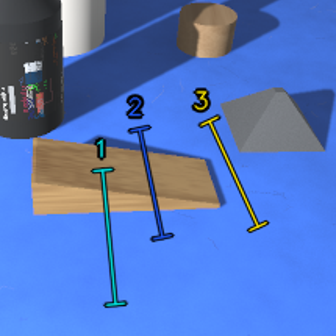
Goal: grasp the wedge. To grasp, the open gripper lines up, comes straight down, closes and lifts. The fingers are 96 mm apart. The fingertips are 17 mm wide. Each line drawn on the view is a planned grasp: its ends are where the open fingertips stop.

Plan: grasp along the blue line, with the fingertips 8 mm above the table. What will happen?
It's held firmly, and lifts cleanly.
